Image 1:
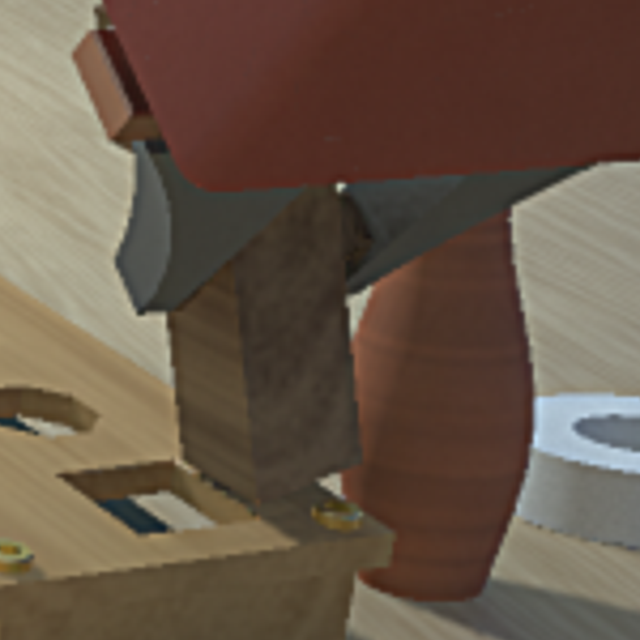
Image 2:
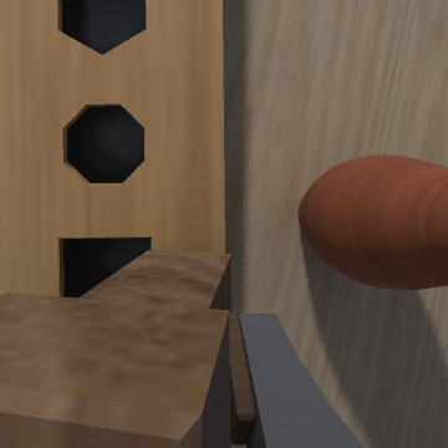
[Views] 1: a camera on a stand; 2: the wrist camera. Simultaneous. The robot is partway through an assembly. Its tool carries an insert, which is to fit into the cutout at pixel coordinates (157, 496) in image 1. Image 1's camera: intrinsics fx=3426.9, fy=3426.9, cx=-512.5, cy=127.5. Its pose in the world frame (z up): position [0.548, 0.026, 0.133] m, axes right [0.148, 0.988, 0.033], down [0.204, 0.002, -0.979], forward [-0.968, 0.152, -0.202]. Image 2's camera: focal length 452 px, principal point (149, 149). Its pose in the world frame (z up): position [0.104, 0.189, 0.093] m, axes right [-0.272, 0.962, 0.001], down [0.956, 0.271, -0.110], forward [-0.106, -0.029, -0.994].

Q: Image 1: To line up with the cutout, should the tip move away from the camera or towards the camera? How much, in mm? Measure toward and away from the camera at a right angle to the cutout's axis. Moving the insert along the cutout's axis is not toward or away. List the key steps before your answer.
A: Image 1: tip at (271, 461), cutout at (157, 496)
Image 2: tip at (189, 294), cutout at (105, 284)
Let g be the gap along the axis, d the offset away from image 1's camera, and s the offset to the right in image 1
s ≈ 14.1 mm
In image 1 it looks 7.3 mm out along the axis: 0.92 g + 0.39 d - 0.01 s = 7.3
In image 2 it looks -2.8 mm out along the axis: 0.31 g - 0.88 d + 0.36 s = -2.8
Solving: g = 3.7 mm, d = 10.3 mm
So: 10.3 mm towards
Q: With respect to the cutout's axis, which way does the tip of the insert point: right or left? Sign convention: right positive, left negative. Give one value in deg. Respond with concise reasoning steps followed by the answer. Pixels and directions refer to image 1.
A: Tip at (271, 461)
30 mm back along its center line: (251, 263)
If it were straight, that would be at (306, 256)
The difference has a component of 53.9 px left
At about 7.69 px/mm, that's 53.9 / 7.69 = 7.0 mm
Its tail end leans asin(7.0 / 30) = 13° that way, so its tip points right
So: 13
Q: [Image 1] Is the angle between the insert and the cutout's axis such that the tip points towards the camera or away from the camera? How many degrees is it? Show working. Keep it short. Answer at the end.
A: If it were straight, the insert would be seen about 68° from end-on
It's seen about 62° from end-on
Its tail end leans 68 - 62 = 6° towards the camera, so its tip points away from the camera
So: 6° away
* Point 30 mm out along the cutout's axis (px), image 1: (191, 289)
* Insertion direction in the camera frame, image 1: [-0.09, 0.95, 0.31]
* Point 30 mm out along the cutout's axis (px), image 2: (86, 348)
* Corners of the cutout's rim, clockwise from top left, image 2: (58, 239), (151, 238), (152, 329), (60, 331)
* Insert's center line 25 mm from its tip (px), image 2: (161, 338)
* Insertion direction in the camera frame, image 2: [0.00, -0.02, 1.00]
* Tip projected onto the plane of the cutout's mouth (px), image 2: (187, 288)
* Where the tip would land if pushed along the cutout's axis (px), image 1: (267, 486)
